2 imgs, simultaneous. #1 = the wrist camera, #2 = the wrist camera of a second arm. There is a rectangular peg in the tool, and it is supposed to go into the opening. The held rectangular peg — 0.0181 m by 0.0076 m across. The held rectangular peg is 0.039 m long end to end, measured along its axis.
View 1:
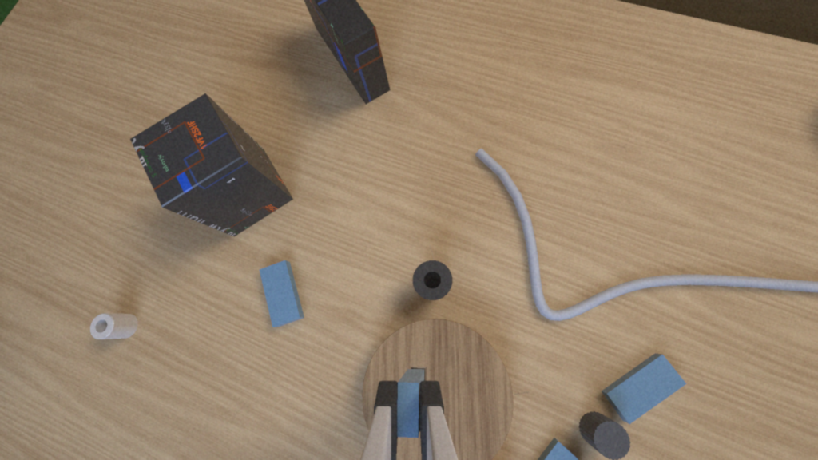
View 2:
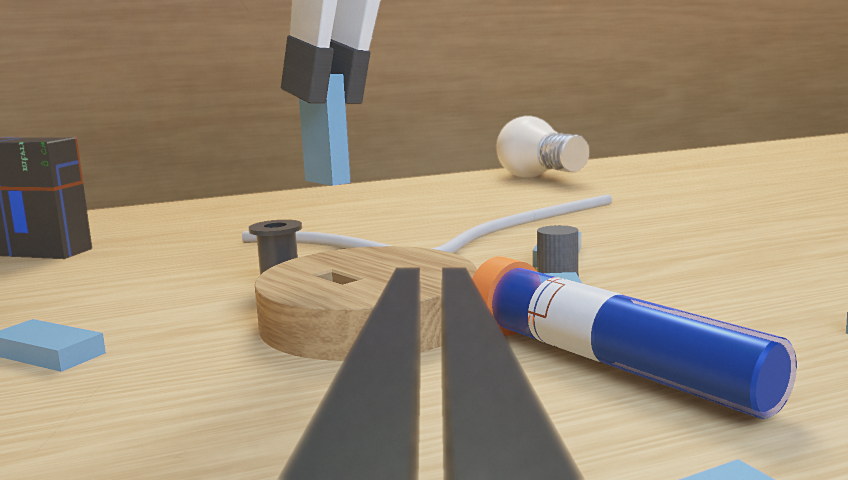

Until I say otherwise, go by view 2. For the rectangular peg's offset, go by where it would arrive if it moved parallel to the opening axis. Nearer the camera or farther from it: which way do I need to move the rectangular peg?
Nearer the camera.
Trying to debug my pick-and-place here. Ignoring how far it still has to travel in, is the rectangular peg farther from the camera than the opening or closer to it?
Farther
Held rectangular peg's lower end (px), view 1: [415, 389]
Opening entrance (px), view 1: [418, 386]
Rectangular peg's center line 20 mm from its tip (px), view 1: [412, 398]
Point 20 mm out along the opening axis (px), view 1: [415, 392]
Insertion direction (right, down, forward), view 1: [0.09, 0.24, 0.96]
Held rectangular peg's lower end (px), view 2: [327, 181]
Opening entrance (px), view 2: [337, 276]
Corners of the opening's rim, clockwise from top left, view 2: [313, 274], [331, 269], [360, 278], [342, 283]
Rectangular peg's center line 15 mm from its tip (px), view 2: [324, 140]
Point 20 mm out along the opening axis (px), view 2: [333, 224]
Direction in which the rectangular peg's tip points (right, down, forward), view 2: [0.04, 0.97, 0.23]
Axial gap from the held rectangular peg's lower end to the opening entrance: 35.1 mm
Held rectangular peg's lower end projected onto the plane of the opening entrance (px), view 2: [334, 273]
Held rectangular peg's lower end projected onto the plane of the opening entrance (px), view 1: [420, 378]
